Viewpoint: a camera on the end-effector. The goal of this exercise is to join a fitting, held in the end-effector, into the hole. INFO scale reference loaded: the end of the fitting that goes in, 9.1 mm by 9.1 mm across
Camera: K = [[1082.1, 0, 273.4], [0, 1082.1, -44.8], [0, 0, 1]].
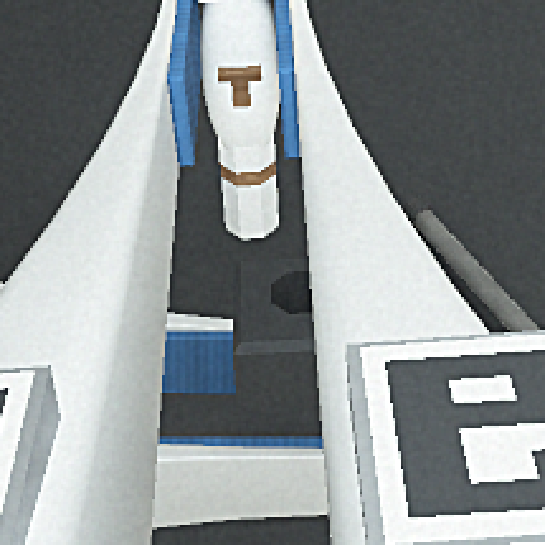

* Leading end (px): (252, 222)
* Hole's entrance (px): (301, 291)
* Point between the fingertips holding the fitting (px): (237, 9)
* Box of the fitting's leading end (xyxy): [228, 207, 276, 239]
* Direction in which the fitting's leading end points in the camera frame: [0.05, 0.90, 0.44]
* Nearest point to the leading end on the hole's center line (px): (298, 238)
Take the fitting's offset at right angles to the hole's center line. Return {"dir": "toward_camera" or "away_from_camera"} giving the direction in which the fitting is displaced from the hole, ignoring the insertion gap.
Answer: {"dir": "away_from_camera"}
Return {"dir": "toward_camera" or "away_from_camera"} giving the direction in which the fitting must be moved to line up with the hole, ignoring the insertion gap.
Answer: {"dir": "toward_camera"}
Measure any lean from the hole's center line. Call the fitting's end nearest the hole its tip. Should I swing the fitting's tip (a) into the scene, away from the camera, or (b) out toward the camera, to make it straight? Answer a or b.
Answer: b
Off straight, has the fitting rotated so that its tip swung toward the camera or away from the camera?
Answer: Away from the camera
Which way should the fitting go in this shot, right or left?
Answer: It should go right.
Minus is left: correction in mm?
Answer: 8 mm
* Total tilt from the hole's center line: 2°
